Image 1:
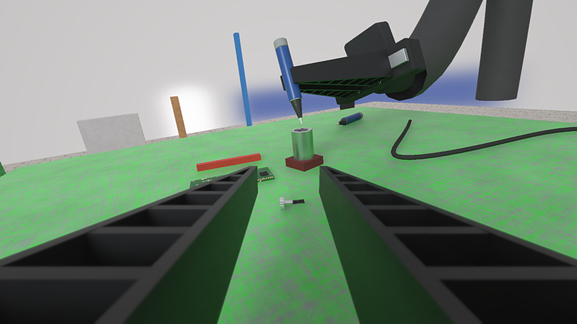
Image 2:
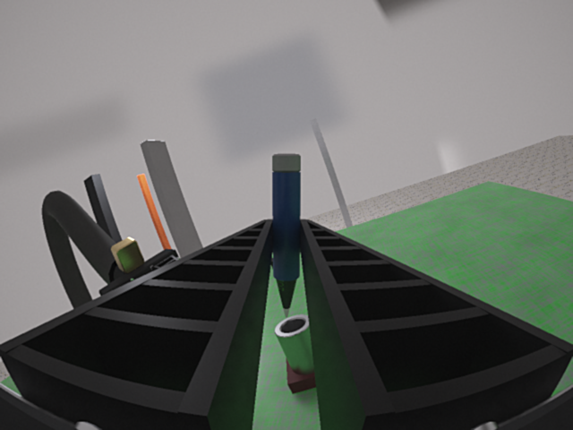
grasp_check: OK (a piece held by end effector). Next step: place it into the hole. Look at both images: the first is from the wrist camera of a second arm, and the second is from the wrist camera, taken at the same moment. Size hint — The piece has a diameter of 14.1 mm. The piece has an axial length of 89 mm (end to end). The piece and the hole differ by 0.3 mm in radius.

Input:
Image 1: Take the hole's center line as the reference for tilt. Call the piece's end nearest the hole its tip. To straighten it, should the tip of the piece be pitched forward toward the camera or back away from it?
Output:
The tip should be pitched back away from the camera.
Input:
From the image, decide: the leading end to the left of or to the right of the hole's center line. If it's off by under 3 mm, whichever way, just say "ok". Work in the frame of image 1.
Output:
ok
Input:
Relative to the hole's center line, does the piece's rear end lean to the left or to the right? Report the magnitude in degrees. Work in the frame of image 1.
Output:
10.3° left
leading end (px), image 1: (302, 124)
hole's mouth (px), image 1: (301, 129)
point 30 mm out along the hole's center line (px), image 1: (299, 100)
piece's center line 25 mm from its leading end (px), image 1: (295, 100)
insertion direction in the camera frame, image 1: [0.10, 0.94, 0.31]
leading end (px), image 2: (286, 316)
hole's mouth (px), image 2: (292, 324)
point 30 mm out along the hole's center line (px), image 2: (274, 279)
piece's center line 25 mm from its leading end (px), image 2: (286, 277)
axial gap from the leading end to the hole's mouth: 6 mm
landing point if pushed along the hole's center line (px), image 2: (290, 325)
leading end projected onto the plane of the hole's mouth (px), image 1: (302, 130)
